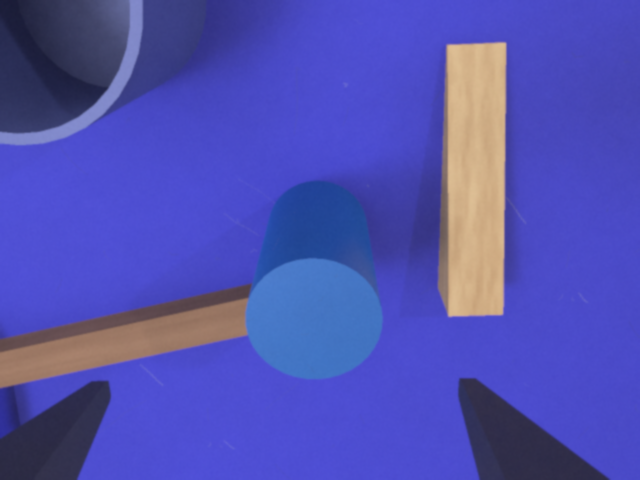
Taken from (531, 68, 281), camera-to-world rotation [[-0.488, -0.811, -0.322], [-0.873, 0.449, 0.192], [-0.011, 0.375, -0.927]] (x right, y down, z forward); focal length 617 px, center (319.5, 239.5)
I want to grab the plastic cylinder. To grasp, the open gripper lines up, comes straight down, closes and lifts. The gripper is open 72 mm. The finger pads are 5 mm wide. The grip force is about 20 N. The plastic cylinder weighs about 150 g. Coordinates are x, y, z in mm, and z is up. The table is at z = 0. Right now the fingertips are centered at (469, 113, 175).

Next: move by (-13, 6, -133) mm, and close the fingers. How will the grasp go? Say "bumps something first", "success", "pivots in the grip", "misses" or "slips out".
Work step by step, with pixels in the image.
Open fingertips: (221, 224) and (394, 222)
Their height above the table: 42 mm
Way in: clear.
The fingers overlap it by 50 mm from their tips.
Width at the pads: 44 mm
Once gripped, the pads press on it about 25° from head-on.
Weight: about 150 g
Center of mass: (316, 267), 18 mm horizontally from the middle of where it's gripped
The pads can hold that.
Answer: success

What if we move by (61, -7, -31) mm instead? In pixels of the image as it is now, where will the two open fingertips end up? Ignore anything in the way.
(18, 87) and (345, 82)

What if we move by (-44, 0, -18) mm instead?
(234, 469) and (515, 468)

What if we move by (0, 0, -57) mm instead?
(173, 272) and (419, 269)

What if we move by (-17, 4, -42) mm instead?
(183, 348) and (440, 346)
